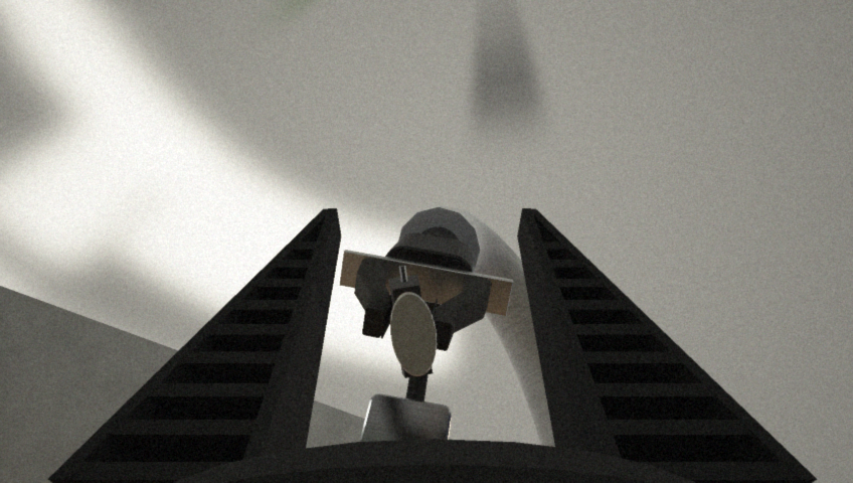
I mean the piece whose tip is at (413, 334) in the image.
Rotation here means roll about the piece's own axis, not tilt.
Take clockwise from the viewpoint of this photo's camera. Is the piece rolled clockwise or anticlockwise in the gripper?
anticlockwise
